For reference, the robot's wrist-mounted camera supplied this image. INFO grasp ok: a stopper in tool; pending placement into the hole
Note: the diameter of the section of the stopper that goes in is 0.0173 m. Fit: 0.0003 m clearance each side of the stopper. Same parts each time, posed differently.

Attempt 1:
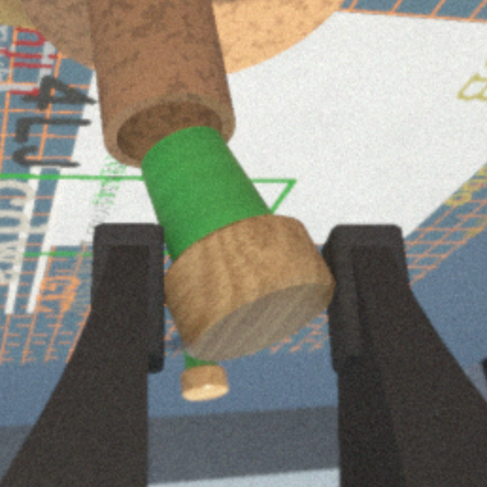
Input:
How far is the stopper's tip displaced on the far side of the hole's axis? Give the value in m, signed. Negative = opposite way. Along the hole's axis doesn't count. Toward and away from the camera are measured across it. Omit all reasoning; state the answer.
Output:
0.0012
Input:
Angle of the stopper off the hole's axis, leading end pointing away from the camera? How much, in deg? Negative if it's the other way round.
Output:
1.2

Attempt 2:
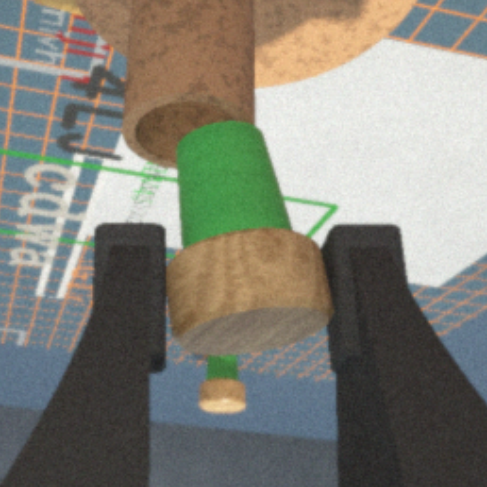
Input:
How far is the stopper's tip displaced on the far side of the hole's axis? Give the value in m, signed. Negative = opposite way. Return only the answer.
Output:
-0.0003
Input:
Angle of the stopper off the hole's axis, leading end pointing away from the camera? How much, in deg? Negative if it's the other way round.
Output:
-3.2

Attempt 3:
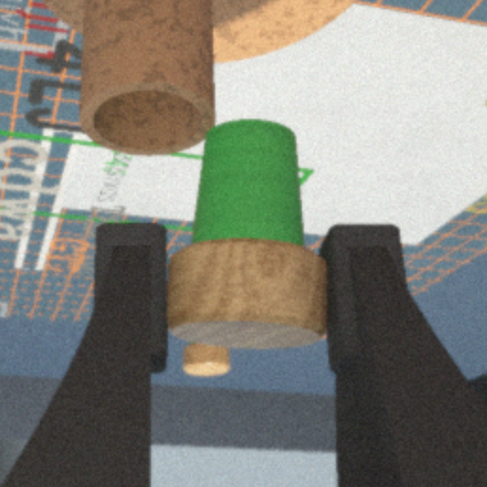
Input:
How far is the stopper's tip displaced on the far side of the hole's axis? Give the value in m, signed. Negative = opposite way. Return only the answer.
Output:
0.0012
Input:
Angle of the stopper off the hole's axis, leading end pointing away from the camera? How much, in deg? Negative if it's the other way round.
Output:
-6.4

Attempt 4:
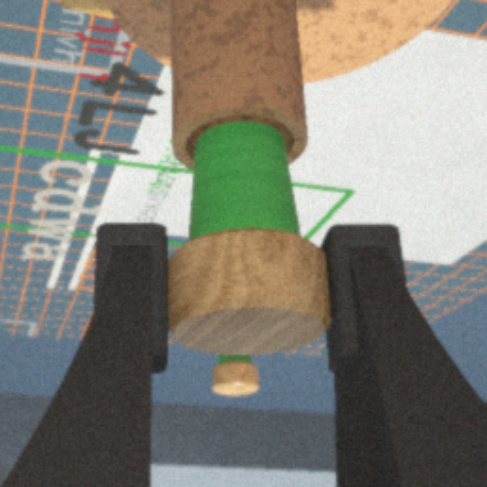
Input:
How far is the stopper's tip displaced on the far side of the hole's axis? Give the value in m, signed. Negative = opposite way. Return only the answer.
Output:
0.0000
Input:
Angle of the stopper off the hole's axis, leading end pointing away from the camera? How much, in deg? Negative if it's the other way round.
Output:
0.0

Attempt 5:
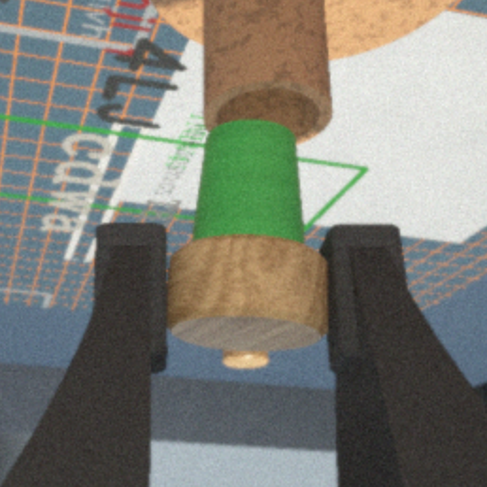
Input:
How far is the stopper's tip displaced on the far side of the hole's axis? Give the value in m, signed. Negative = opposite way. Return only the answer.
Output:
-0.0064
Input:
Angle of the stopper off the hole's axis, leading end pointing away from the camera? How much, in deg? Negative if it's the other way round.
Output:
-3.2

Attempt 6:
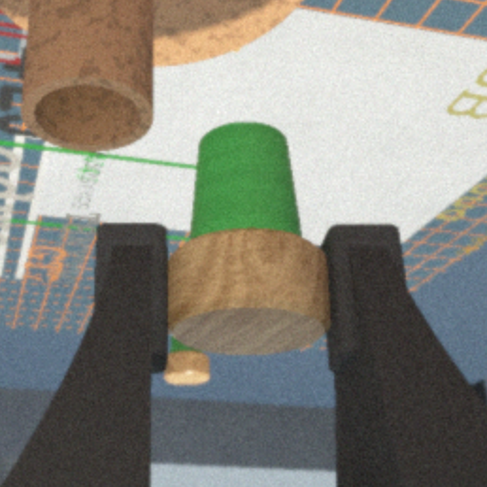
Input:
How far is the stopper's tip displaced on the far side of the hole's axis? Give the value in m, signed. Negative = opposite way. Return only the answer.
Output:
-0.0002
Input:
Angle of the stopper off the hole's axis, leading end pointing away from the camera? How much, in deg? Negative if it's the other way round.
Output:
0.0

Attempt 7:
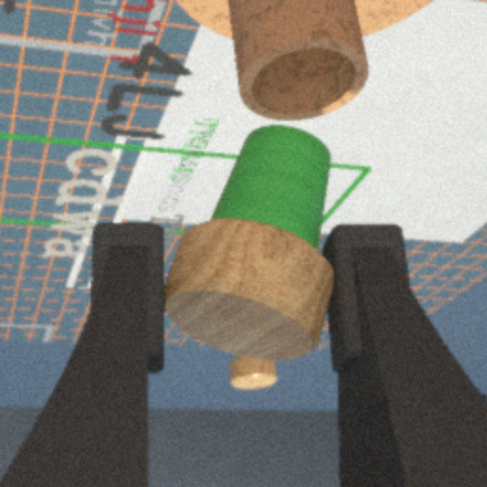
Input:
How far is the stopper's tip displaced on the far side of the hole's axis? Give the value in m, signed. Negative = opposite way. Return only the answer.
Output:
-0.0012
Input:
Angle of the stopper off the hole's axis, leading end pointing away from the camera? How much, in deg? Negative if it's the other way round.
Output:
6.0

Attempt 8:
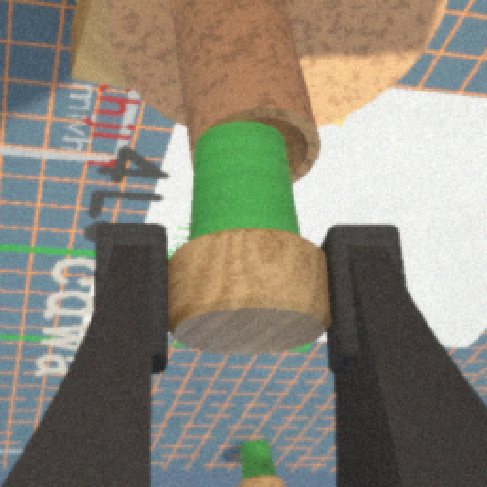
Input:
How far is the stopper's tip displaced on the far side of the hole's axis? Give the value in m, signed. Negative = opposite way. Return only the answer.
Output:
-0.0053
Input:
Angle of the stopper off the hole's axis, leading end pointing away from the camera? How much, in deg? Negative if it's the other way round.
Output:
-10.9
